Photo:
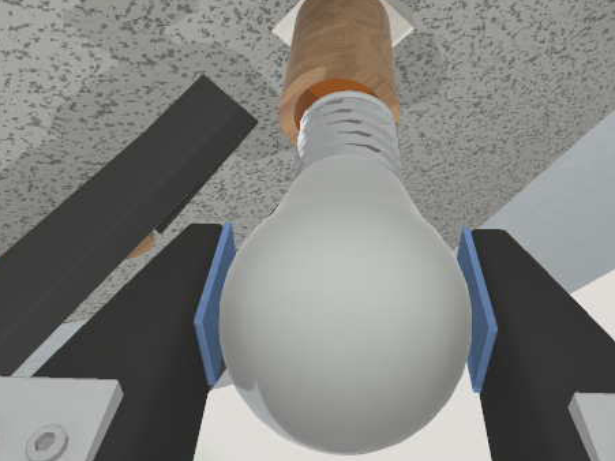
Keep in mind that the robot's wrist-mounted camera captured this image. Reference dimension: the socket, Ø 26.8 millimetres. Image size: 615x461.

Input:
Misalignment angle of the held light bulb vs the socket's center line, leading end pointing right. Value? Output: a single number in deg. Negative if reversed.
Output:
0

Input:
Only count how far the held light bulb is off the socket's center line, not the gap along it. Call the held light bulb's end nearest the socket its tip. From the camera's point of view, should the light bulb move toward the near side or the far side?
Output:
Toward the far side.

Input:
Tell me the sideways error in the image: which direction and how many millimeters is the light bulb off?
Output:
Right, 2.8 mm

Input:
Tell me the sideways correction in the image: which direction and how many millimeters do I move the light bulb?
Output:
Left, 2.8 mm

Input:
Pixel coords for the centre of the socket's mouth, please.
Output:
[338, 117]

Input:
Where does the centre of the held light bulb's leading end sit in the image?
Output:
[348, 129]

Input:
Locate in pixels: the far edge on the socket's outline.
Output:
[338, 151]

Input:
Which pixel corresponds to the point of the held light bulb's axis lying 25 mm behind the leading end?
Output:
[347, 197]

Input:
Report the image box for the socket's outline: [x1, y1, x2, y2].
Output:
[293, 78, 384, 151]

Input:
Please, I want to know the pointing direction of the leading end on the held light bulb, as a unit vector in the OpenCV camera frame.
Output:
[0.04, -0.66, 0.75]

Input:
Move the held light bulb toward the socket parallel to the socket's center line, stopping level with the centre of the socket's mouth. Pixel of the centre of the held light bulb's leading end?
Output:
[349, 95]
